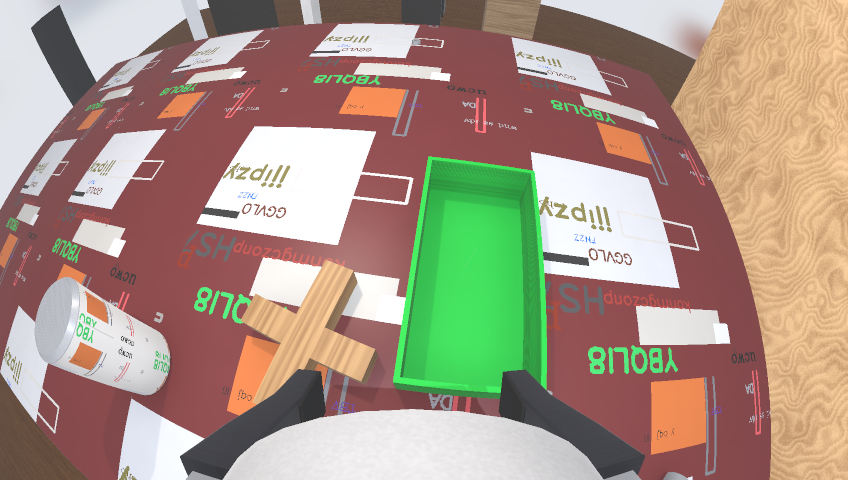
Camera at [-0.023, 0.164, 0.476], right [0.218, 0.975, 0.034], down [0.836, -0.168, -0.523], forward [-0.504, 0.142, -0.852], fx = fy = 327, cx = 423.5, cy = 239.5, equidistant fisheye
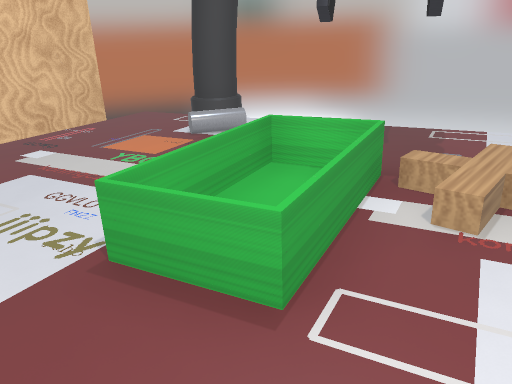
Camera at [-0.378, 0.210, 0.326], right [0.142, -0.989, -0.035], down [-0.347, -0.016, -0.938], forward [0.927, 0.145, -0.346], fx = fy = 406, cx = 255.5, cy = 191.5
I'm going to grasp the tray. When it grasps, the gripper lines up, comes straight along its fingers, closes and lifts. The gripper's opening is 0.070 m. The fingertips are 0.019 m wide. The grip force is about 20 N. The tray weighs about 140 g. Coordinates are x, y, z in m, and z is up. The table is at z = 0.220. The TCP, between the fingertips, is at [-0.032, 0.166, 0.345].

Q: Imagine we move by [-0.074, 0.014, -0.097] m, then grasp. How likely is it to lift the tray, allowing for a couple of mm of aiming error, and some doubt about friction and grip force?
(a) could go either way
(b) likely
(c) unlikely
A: b
